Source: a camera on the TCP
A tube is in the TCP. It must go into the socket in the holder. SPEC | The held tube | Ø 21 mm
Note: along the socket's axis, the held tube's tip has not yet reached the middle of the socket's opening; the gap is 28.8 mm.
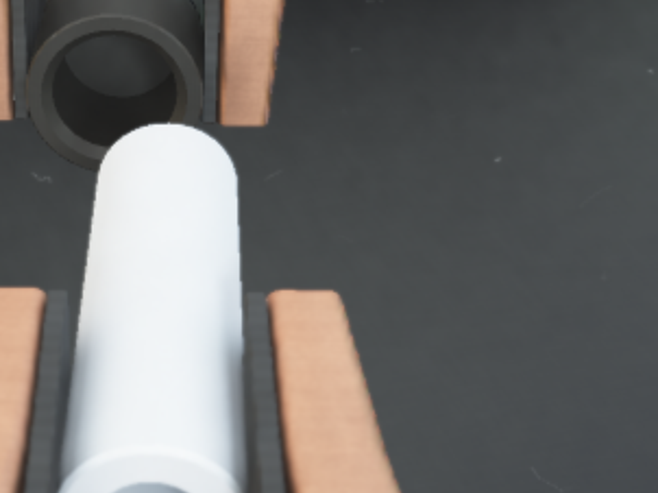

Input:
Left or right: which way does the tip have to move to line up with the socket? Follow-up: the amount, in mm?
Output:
Left, 9.7 mm

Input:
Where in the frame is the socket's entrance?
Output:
(114, 97)

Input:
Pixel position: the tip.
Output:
(167, 185)

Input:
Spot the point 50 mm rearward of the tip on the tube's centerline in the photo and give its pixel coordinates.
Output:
(157, 394)

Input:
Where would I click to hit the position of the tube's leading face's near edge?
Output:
(173, 124)

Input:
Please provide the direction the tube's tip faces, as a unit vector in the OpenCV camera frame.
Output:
[0.03, -0.51, 0.86]

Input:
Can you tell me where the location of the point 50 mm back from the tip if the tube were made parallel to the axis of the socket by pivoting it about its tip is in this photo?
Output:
(157, 395)

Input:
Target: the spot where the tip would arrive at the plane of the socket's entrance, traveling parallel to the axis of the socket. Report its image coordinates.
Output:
(171, 99)

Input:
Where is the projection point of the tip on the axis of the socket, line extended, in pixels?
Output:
(103, 183)
